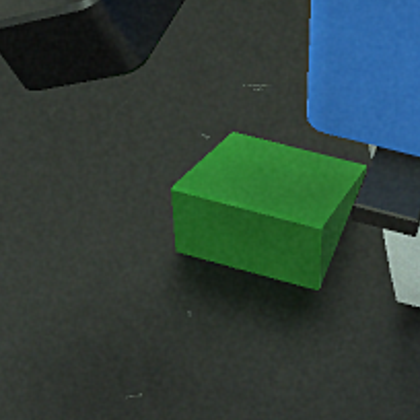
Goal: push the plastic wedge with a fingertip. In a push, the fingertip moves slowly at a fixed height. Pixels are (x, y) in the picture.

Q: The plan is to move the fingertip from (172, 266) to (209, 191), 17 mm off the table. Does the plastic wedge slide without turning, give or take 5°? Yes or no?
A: No
